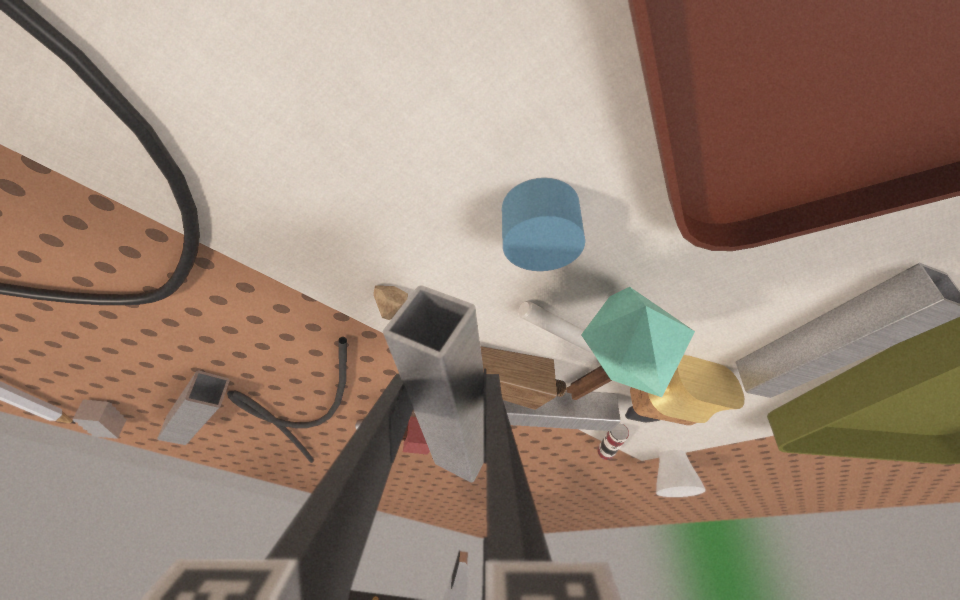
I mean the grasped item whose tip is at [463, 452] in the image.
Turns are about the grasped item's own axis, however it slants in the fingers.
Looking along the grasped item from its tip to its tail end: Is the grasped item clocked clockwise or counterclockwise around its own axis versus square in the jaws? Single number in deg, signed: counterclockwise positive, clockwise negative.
27
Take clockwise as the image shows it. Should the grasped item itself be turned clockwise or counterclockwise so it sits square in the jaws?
counterclockwise
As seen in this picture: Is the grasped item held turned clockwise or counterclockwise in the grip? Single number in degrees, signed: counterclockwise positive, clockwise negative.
-27
